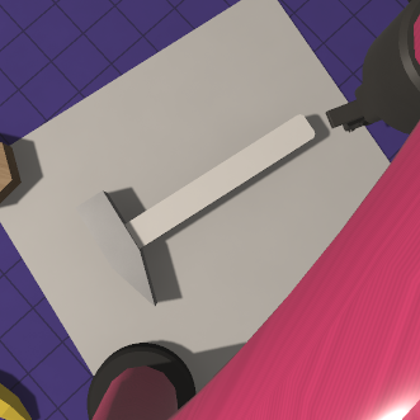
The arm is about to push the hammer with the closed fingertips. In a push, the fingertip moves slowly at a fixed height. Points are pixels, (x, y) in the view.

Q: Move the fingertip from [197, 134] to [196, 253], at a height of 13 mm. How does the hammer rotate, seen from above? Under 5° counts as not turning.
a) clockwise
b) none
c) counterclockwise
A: a
